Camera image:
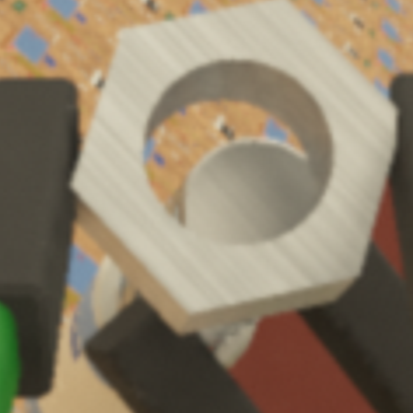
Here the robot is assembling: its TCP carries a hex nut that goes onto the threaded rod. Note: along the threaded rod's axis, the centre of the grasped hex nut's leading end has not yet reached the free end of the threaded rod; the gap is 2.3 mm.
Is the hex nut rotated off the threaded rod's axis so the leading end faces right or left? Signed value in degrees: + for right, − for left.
5.1

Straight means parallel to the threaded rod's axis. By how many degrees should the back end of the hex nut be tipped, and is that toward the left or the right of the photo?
5.1°, toward the right.

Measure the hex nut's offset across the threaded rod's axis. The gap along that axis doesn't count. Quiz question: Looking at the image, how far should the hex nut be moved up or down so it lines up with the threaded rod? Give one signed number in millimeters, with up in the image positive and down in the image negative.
-1 mm

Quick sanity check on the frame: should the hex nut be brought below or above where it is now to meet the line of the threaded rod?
Below
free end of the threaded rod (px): (259, 213)
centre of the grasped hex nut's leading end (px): (224, 185)
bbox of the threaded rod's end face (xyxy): [180, 136, 336, 292]
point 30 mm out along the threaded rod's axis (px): (367, 99)
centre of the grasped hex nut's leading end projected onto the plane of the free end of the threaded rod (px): (218, 192)
